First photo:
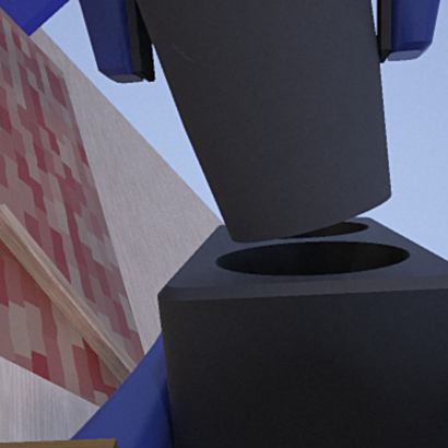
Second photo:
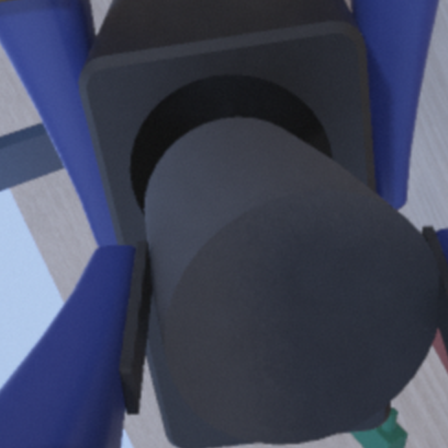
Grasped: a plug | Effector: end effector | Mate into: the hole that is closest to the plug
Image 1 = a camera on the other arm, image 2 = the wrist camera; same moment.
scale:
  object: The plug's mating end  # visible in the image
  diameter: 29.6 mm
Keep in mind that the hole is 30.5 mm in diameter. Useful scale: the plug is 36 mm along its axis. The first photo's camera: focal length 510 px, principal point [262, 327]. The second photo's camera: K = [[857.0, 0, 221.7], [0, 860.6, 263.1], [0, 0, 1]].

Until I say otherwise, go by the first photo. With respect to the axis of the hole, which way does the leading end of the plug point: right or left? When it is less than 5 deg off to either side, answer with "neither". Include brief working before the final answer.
Leading end at [309, 215]
20 mm back along its center line: [275, 82]
If it were straight, that would be at [305, 77]
The difference has a component of 30.1 px left
At about 6.82 px/mm, that's 30.1 / 6.82 = 4.4 mm
Its rear end leans asin(4.4 / 20) = 13° that way, so its leading end points right
Answer: right
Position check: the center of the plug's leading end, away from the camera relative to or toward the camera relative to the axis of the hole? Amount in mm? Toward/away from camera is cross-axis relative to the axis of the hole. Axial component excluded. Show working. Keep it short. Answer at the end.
The first photo: leading end at [309, 215], hole at [310, 255]
The second photo: leading end at [233, 204], hole at [231, 173]
Let g be the gap along the axis, d the offset away from the first photo's camera, and s the offset to the right in the first photo
s ≈ -0.1 mm
In the first photo it looks 6.4 mm out along the axis: 0.99 g + 0.17 d = 6.4
In the second photo it looks 4.6 mm out along the axis: 0.43 g + 0.9 d + 0.06 s = 4.6
Solving: g = 6.1 mm, d = 2.2 mm
Answer: 2.2 mm away
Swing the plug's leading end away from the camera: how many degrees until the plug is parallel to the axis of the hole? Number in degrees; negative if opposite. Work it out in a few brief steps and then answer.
If it were straight, the plug would be seen about 84° from end-on
It's seen about 81° from end-on
Its rear end leans 84 - 81 = 3° toward the camera, so its leading end points away from the camera
Answer: -3
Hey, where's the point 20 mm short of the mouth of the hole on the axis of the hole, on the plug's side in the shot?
[307, 120]
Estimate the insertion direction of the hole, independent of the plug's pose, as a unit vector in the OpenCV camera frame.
[0.05, 0.95, 0.30]
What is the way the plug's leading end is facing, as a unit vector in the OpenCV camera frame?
[0.28, 0.90, 0.34]
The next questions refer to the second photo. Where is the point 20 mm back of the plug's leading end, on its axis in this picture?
[269, 264]
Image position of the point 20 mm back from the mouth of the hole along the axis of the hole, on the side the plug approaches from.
[232, 239]
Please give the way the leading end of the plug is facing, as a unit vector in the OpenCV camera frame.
[-0.21, -0.43, 0.88]
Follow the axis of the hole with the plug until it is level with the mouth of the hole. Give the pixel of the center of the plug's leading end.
[233, 186]
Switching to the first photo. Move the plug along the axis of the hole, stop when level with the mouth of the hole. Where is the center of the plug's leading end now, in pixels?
[310, 253]
